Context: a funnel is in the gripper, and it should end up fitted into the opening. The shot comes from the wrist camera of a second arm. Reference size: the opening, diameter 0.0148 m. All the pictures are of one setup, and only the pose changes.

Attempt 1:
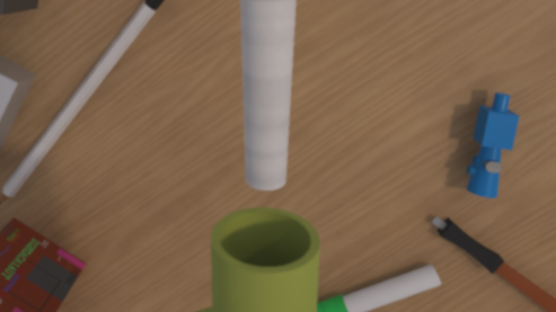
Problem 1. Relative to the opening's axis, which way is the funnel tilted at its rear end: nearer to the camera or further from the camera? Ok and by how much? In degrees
0.0°
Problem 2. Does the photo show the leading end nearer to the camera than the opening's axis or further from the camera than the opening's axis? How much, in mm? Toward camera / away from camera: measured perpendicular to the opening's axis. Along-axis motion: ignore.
0.0 mm
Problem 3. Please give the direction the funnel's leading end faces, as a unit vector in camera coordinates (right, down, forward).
[0.03, 0.94, 0.33]

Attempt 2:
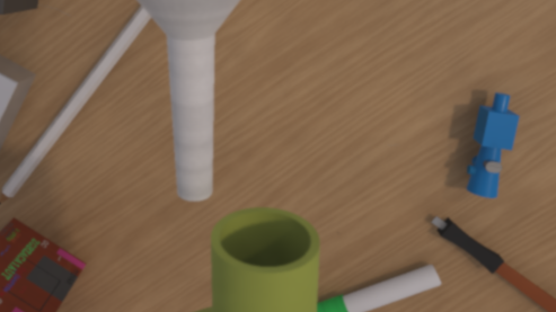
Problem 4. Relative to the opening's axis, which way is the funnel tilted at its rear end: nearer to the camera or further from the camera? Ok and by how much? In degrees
Nearer, 0.3°
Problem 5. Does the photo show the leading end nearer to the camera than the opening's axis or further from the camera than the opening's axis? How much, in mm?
Further, 10.7 mm
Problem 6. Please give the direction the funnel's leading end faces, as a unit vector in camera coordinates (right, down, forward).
[0.02, 0.94, 0.34]

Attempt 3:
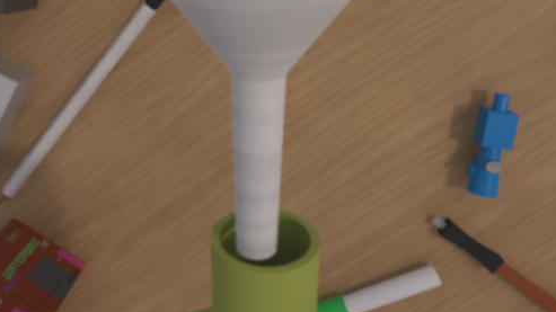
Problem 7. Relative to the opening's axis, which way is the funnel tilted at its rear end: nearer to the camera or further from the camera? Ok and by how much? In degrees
Nearer, 0.2°
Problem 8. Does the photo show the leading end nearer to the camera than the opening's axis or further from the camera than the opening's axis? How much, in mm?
Nearer, 2.8 mm
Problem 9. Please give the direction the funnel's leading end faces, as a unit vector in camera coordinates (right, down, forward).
[0.02, 0.94, 0.33]

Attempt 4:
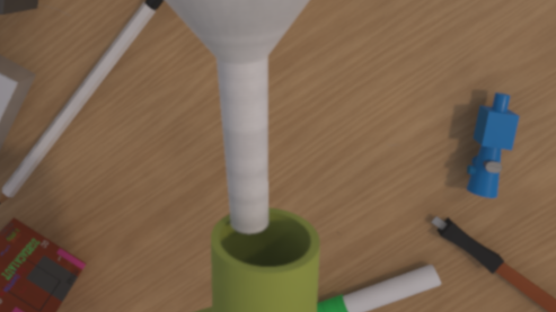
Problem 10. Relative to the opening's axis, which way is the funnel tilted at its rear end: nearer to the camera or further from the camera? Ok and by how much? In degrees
Further, 0.3°
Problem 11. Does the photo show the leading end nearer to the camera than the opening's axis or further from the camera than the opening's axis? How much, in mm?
Further, 3.6 mm
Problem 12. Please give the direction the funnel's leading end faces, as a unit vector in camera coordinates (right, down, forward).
[0.07, 0.94, 0.32]
